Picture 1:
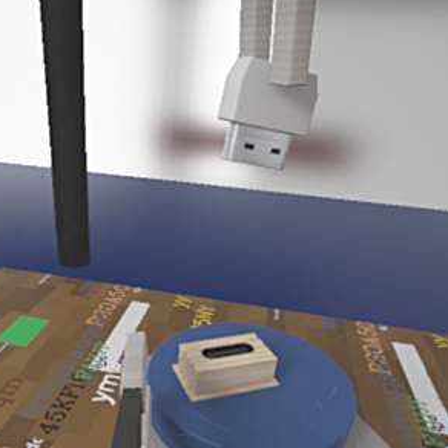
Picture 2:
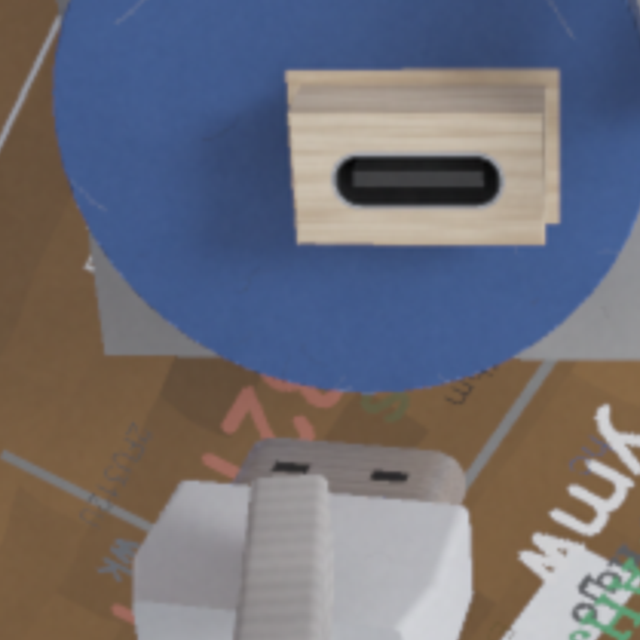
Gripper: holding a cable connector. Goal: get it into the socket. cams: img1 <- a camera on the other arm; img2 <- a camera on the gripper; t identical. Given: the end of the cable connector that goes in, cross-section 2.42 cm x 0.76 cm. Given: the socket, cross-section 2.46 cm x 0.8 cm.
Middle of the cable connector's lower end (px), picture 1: [252, 164]
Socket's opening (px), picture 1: [228, 350]
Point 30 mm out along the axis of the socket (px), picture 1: [236, 290]
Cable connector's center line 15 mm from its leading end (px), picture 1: [264, 118]
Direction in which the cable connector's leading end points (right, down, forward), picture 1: [-0.19, 0.90, 0.39]
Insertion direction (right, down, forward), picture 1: [-0.06, 0.88, 0.47]
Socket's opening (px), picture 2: [417, 181]
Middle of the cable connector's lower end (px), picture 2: [356, 472]
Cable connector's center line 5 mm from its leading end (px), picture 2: [344, 498]
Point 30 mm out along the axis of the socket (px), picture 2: [398, 267]
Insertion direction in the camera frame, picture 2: [0.07, -0.46, 0.88]
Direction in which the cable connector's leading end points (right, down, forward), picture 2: [0.22, -0.49, 0.84]
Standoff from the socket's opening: 79.9 mm
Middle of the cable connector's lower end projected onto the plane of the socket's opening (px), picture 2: [419, 186]
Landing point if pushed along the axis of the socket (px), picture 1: [226, 349]

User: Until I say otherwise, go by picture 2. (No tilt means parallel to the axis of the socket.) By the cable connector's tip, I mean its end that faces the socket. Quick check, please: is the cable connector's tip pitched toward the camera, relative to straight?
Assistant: Yes

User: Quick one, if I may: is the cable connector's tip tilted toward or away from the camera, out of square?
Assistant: Toward

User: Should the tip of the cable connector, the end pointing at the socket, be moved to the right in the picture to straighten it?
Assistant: No

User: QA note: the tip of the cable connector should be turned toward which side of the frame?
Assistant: Left

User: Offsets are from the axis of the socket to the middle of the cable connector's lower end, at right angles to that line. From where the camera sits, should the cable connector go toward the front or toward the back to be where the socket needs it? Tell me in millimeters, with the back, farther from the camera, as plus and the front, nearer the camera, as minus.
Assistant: -0.8 mm

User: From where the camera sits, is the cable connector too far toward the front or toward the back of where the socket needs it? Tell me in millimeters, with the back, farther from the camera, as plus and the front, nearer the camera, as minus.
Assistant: +0.8 mm

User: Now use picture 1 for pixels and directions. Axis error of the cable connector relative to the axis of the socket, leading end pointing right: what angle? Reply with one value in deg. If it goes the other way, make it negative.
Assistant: -6

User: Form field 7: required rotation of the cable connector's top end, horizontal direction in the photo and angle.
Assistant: Left, 6°
